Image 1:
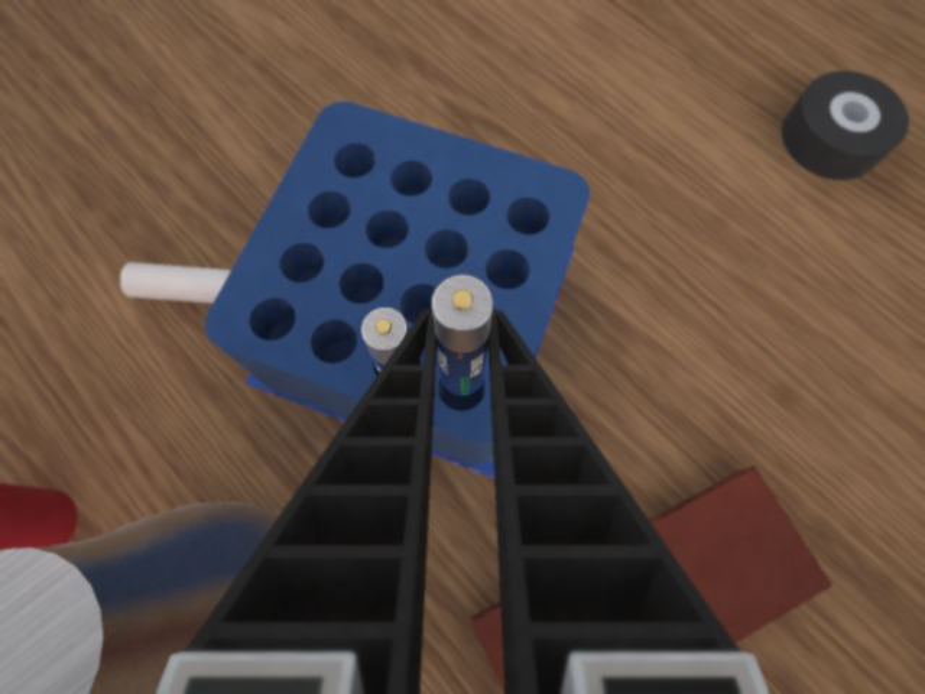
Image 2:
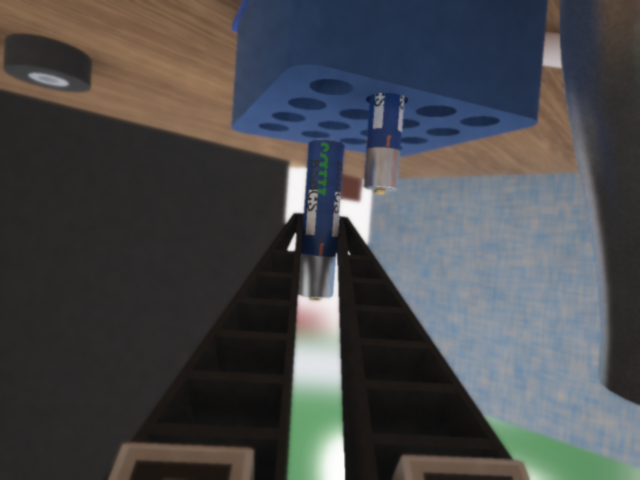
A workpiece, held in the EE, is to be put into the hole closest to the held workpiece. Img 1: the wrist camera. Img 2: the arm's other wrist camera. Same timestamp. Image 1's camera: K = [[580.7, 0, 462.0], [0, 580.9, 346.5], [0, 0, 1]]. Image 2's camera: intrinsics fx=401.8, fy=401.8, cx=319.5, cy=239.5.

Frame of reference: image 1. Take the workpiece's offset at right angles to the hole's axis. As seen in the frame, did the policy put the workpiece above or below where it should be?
Below
